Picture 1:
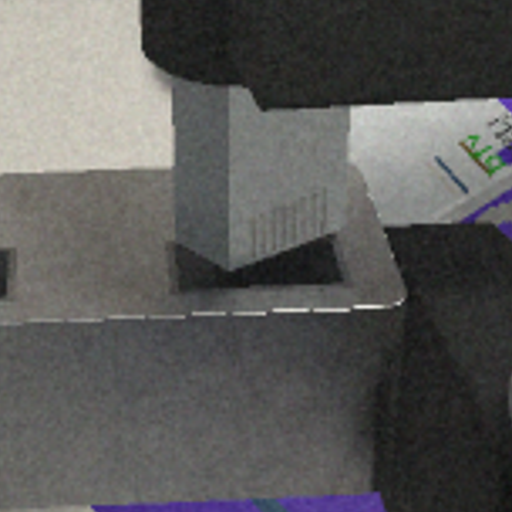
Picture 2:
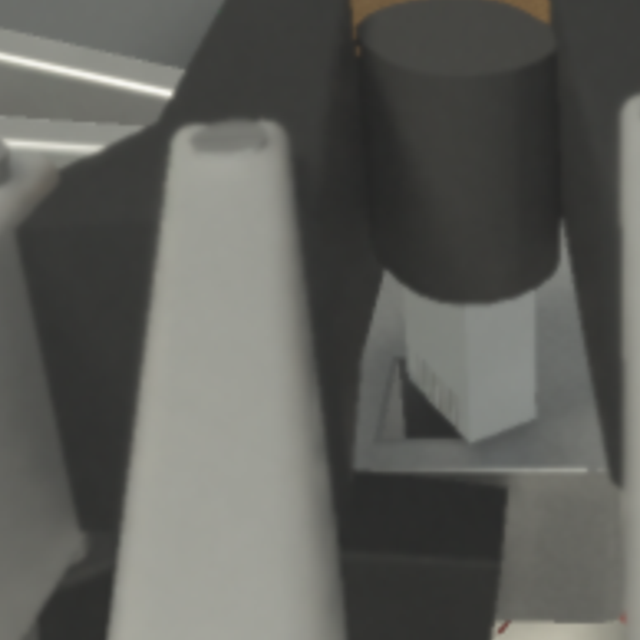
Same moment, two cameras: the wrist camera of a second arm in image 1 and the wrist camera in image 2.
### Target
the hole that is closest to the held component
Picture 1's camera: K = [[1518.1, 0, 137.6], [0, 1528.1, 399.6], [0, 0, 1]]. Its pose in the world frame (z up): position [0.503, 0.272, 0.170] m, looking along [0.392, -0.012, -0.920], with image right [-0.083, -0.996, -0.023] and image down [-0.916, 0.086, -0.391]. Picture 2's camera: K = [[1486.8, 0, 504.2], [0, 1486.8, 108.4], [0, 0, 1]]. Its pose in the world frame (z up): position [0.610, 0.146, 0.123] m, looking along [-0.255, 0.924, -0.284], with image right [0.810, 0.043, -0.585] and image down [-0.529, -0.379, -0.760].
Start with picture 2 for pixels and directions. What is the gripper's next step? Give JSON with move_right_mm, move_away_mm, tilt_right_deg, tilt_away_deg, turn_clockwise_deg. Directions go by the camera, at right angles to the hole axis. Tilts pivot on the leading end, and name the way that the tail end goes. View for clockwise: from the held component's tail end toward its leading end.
{"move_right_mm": -3.7, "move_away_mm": 1.2, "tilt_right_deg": -1, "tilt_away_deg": 0, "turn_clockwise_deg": 34}
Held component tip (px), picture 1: (260, 236)
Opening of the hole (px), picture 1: (256, 263)
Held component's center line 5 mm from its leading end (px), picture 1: (261, 176)
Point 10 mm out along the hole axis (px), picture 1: (259, 140)
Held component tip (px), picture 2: (470, 399)
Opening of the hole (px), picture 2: (429, 397)
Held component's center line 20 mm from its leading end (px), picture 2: (462, 203)
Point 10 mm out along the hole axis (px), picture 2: (421, 303)
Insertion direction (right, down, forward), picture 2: [0.04, 0.91, 0.41]
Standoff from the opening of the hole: 0 mm
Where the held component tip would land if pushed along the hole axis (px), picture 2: (470, 402)
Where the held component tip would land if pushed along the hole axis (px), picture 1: (260, 239)
